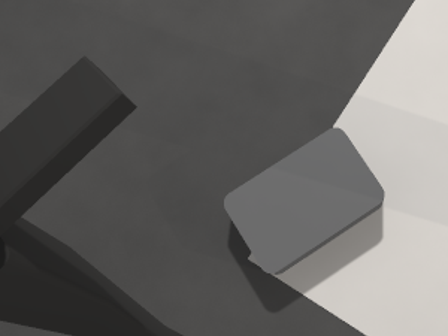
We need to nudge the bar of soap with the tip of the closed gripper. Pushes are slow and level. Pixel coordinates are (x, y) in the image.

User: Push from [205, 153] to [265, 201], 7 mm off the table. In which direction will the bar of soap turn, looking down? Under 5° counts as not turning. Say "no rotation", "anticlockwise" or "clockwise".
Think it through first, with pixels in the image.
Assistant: In the image, it goes mostly right.
The center of mass is at [306, 201].
The push's line passes below the center of mass.
Pushing right, below the center of mass, turns it counterclockwise.
Answer: anticlockwise
